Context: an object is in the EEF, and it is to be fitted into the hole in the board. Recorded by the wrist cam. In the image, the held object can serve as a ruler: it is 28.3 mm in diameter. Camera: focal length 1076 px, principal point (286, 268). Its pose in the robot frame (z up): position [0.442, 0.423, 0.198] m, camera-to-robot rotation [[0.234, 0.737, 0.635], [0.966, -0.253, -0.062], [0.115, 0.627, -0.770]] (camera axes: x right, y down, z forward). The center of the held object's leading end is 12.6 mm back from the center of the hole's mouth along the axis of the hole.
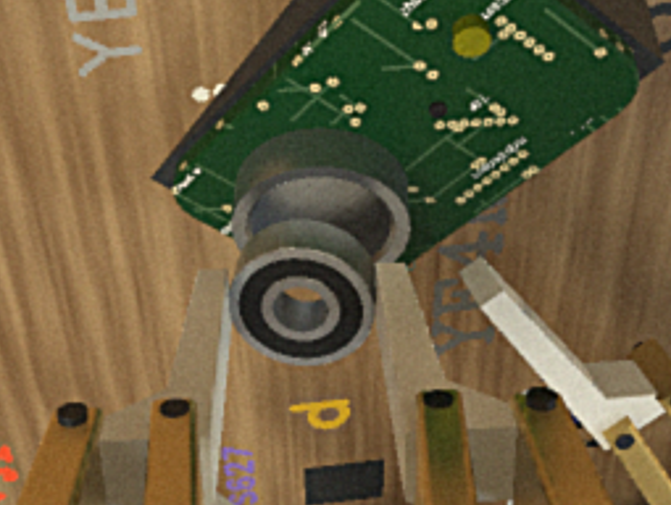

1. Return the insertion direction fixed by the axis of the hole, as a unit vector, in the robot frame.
[-0.15, 0.18, -0.97]
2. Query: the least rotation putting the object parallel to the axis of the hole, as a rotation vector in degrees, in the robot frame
[-1, 15, 3]
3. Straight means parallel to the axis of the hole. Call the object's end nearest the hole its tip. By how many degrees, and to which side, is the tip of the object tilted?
5.1° to the right
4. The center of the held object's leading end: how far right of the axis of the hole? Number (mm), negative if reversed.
-2.7
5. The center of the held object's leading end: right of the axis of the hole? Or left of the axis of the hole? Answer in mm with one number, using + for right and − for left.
-2.7
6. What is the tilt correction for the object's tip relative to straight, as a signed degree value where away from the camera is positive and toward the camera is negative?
-14.9°
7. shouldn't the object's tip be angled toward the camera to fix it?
yes
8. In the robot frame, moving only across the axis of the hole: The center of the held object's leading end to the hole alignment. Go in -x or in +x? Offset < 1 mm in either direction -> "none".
none
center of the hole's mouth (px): (320, 230)
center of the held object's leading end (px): (305, 279)
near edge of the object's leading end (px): (308, 219)
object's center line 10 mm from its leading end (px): (300, 309)
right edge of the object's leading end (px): (376, 284)
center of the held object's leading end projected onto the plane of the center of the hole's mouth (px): (307, 232)
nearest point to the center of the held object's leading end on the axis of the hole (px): (319, 277)
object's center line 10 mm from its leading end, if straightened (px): (304, 319)
